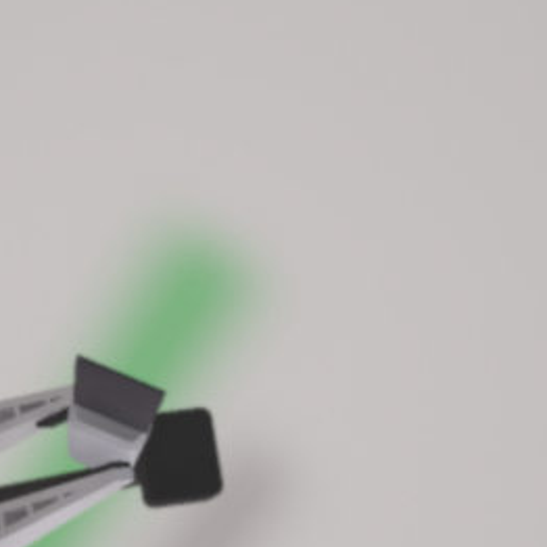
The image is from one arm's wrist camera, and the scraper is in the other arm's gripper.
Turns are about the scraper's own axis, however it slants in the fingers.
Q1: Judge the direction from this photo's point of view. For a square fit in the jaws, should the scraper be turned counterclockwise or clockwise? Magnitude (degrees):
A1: counterclockwise, 31 degrees

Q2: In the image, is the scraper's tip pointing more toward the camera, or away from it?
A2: toward

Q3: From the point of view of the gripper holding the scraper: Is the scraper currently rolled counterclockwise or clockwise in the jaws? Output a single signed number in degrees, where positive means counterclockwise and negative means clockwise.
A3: 31
